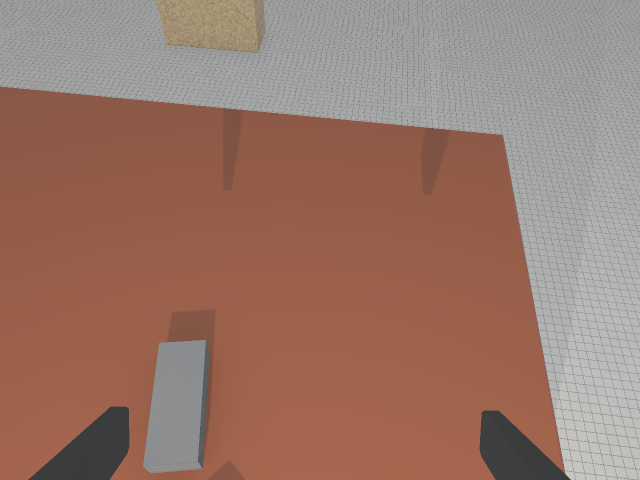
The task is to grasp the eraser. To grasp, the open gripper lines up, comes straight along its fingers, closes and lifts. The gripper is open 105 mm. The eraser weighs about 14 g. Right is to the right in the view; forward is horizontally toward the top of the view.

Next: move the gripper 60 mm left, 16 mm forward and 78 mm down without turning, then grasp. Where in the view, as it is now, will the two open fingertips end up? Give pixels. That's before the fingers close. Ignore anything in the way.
(50, 445) and (288, 447)

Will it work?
Yes.

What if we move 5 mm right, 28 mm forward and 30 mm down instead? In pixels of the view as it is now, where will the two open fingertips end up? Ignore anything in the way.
(183, 376) and (456, 380)

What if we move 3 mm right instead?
(140, 427) and (491, 430)

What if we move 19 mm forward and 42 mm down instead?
(171, 412) and (440, 415)

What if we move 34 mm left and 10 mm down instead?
(26, 436) and (363, 439)
